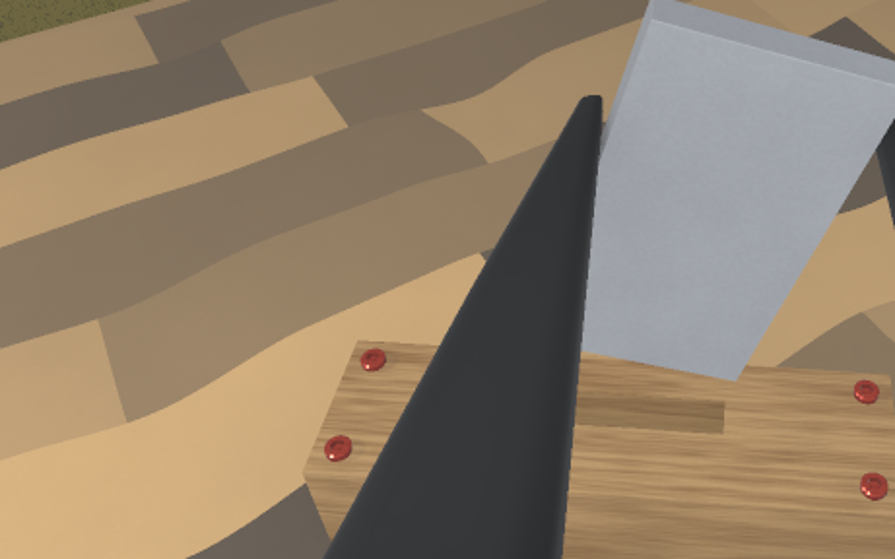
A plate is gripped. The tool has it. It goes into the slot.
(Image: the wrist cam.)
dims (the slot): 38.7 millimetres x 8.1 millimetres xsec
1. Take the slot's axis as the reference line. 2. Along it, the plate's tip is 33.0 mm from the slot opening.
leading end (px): (637, 348)
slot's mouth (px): (630, 411)
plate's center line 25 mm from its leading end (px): (680, 257)
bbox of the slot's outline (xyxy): [534, 389, 725, 434]
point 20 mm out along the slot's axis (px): (627, 349)
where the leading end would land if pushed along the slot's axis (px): (641, 455)

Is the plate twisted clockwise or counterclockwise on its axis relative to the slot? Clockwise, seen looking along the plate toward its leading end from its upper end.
counterclockwise

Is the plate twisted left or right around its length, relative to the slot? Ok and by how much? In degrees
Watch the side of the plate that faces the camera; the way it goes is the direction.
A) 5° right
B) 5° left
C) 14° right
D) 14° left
A

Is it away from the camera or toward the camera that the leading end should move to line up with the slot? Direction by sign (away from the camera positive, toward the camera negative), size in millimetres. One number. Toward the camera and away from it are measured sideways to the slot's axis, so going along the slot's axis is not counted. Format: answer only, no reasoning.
10.5

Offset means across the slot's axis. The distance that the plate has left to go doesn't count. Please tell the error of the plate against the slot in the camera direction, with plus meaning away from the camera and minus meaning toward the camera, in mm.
-10.5 mm

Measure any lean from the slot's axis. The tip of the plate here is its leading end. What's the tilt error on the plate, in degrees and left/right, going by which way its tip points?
18° left

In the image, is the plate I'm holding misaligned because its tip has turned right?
No

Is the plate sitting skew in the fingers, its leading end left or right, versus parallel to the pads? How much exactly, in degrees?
left, 18°

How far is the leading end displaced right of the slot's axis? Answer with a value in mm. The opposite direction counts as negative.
1.8

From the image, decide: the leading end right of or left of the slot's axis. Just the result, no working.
right

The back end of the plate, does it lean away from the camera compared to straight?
No

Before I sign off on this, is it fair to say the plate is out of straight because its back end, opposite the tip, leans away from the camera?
No
